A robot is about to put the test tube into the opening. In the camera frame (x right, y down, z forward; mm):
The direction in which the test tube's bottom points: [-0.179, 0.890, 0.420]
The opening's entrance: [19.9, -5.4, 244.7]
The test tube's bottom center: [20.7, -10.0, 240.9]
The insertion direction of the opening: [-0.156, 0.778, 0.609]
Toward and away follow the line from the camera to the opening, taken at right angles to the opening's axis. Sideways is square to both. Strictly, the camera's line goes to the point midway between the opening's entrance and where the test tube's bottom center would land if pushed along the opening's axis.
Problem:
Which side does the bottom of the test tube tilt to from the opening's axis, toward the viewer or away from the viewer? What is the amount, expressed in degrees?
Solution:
toward, 13°
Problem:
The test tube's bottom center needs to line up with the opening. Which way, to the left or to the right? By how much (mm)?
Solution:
right, 0.1 mm
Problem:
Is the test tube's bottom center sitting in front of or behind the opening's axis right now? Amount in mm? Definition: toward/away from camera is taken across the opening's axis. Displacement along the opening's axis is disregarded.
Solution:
in front, 0.1 mm
